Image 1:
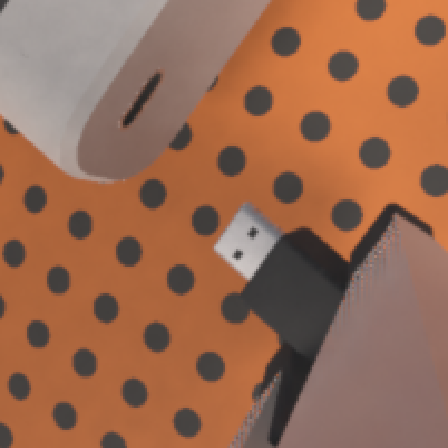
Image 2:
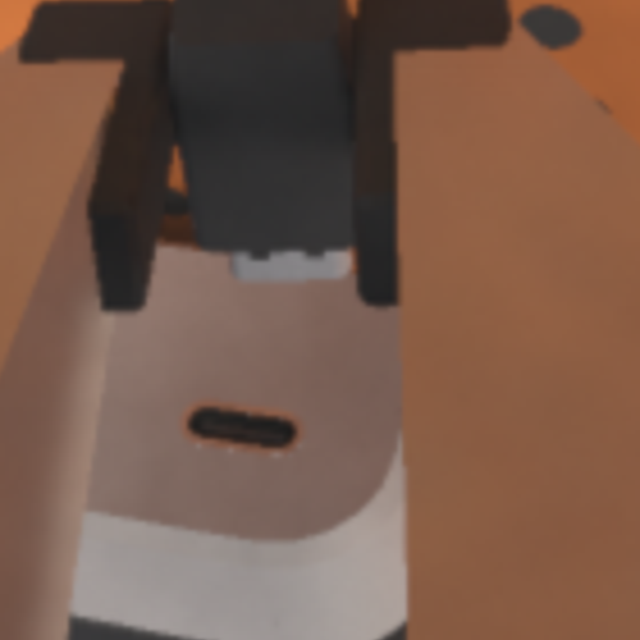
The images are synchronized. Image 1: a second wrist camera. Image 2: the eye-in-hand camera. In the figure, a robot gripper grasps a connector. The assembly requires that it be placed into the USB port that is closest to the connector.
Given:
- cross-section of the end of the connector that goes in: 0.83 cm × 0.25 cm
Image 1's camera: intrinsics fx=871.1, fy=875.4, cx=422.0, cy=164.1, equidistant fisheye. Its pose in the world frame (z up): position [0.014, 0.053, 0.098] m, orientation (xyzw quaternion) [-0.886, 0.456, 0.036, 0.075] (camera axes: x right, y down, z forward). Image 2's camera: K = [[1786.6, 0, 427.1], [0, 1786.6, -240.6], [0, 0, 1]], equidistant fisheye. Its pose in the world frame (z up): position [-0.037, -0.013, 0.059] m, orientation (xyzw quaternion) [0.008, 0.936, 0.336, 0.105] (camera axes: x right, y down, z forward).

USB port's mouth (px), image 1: (141, 99)
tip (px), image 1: (230, 225)
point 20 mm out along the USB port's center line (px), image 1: (256, 189)
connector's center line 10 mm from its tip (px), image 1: (288, 276)
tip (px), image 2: (290, 267)
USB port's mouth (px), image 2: (241, 427)
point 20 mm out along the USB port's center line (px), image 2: (192, 283)
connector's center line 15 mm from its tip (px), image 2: (271, 128)
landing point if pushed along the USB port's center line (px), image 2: (327, 406)
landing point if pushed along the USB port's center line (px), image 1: (126, 140)
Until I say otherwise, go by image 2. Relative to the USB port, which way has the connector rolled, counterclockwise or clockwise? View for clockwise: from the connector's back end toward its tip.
counterclockwise
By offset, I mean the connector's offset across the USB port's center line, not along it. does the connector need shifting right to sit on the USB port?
no
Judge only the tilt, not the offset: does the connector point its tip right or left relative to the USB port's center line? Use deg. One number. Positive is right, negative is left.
-3.7
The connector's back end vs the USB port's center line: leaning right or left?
right
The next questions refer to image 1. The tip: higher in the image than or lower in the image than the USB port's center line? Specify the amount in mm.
5.5 mm lower
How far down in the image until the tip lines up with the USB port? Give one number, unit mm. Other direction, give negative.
-5.5
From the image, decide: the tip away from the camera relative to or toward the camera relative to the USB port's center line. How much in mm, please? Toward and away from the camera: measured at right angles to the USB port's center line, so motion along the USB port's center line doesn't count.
3.9 mm away
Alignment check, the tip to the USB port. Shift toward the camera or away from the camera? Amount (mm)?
3.9 mm toward
